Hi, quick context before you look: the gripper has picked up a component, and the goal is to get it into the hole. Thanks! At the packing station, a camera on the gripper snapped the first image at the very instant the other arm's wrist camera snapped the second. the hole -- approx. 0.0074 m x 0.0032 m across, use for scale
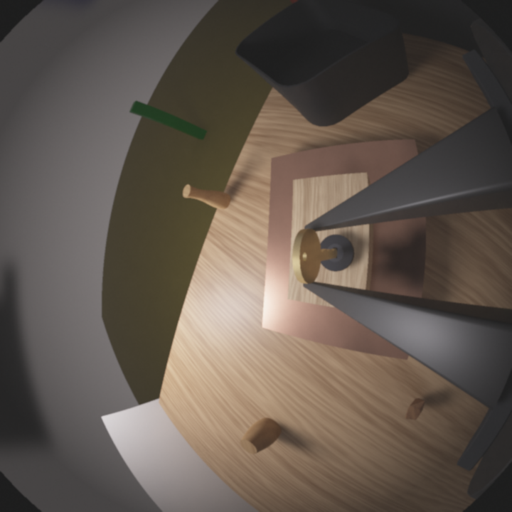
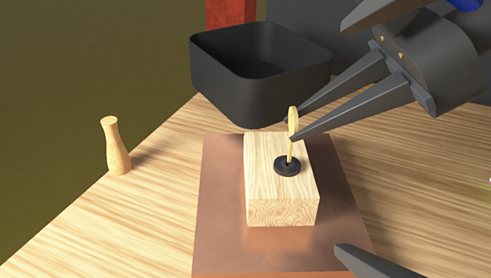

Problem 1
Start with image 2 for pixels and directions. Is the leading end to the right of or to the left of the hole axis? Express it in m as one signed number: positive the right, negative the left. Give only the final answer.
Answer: 0.001

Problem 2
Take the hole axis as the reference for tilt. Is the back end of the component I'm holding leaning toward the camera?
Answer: Yes.

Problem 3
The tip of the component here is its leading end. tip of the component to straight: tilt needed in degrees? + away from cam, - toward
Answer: -4°
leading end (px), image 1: [335, 252]
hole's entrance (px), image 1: [335, 252]
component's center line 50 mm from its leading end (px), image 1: [305, 256]
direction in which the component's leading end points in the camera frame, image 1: [0.64, -0.05, 0.77]
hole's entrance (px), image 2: [287, 163]
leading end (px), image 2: [288, 161]
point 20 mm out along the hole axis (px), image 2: [289, 146]
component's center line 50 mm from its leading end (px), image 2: [293, 119]
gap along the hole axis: 0.002 m
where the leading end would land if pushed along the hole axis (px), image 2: [288, 163]
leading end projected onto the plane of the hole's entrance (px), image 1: [336, 252]
